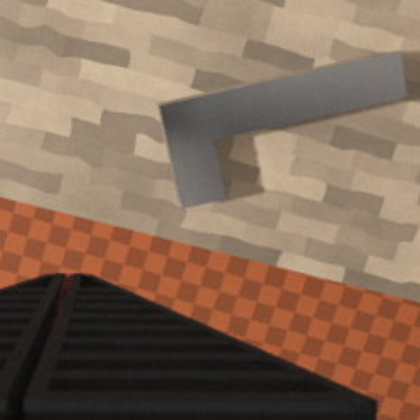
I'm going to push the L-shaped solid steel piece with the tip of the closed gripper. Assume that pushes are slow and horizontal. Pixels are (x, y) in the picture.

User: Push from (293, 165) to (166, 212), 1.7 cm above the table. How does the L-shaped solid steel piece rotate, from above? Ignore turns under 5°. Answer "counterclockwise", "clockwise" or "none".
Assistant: clockwise
